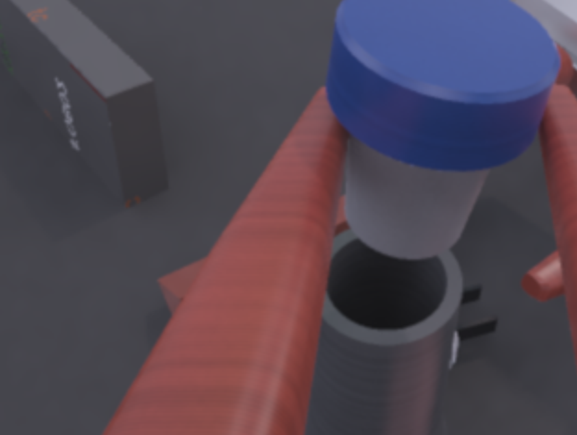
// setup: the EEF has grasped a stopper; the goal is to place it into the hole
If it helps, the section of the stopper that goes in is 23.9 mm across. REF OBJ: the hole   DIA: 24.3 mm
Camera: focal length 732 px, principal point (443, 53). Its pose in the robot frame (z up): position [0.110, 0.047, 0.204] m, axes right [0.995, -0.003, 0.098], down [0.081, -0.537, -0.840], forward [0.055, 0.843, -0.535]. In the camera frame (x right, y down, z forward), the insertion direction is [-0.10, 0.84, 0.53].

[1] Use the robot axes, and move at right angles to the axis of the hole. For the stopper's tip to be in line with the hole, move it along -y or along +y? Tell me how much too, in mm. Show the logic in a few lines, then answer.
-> Move right ≈ -2.2 mm, along [1.00, -0.01, 0.00]
Move to the far side ≈ 6.5 mm, along [0.01, 1.00, 0.00]
y: -2.2 × -0.01 + 6.5 × 1.0 = 6.5 mm
Answer: +y, 6.5 mm

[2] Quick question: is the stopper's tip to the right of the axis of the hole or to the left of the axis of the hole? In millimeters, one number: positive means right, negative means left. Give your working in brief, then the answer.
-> Tip at (404, 211), hole at (386, 278)
Gap along the axis ≈ 24.9 mm
Pushed straight in, it lands at (395, 306)
Its miss has a component of 11.2 px right
Scale that way ≈ 5.14 px/mm
Offset = 11.2 / 5.14 = 2.2 mm
Answer: +2.2

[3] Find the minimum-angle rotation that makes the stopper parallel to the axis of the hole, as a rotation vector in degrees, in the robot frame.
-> [0, -7, 0]

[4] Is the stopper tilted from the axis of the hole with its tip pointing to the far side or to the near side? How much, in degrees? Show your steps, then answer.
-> Tip at (404, 211)
30 mm back along its center line: (440, 70)
If it were straight, that would be at (418, 67)
The difference has a component of 0.7 px to the far side
At about 3.67 px/mm, that's 0.7 / 3.67 = 0.2 mm
Its rear end leans asin(0.2 / 30) = 0° that way
Answer: 0°

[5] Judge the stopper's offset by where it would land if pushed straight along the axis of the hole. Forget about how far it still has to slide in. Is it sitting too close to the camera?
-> Yes

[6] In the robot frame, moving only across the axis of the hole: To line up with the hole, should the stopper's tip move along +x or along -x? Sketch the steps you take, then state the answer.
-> Move right ≈ -2.2 mm, along [1.00, -0.01, 0.00]
Move to the far side ≈ 6.5 mm, along [0.01, 1.00, 0.00]
x: -2.2 × 1.0 + 6.5 × 0.01 = -2.1 mm
Answer: -x

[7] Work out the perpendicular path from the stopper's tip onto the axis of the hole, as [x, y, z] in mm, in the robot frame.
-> [-2.1, 6.6, 0.0]

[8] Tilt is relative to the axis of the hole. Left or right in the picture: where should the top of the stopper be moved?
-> Left

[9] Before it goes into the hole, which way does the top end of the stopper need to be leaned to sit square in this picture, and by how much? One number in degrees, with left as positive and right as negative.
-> 7°

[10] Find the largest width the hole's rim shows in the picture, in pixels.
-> 122 px

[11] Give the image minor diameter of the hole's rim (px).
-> 97 px

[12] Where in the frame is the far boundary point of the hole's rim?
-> (391, 232)

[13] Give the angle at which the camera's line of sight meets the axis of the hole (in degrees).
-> 40°

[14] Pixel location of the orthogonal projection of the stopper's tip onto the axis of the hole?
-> (394, 184)
